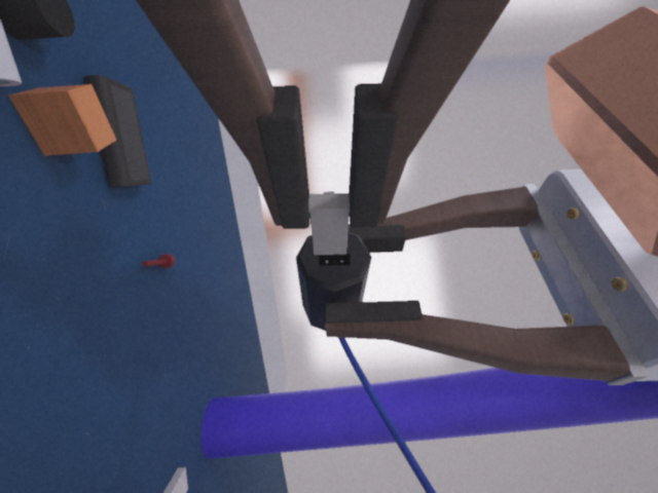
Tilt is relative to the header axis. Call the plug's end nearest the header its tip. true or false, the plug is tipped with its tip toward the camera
false
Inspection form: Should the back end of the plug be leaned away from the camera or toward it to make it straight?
The back end should be leaned 4° away from the camera.
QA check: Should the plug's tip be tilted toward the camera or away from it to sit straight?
The tip should be tilted 4° toward the camera.
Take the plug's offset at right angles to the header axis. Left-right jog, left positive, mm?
-1.8 mm
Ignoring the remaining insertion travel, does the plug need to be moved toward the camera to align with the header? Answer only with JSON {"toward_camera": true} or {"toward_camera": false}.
{"toward_camera": false}
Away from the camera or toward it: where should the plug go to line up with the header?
Away from it
